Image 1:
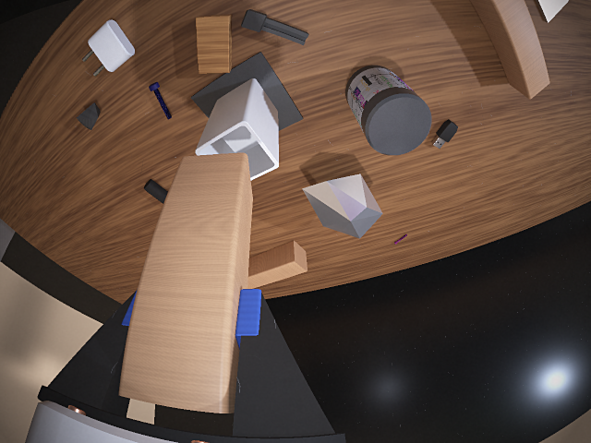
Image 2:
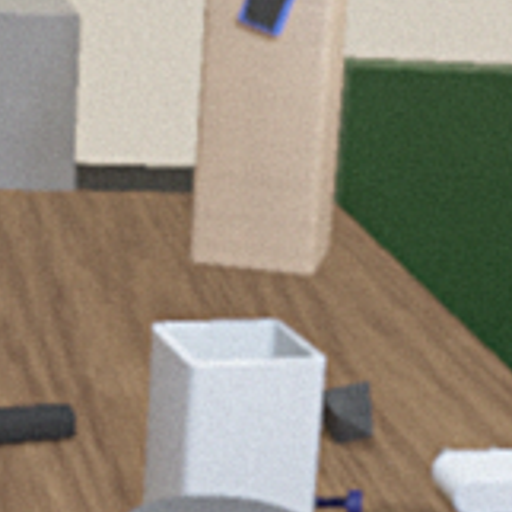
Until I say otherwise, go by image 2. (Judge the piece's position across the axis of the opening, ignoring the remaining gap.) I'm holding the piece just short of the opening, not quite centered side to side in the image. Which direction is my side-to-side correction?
Leftward.

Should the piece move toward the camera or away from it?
toward

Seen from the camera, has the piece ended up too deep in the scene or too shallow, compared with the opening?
Too deep

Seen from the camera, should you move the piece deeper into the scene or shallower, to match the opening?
Shallower
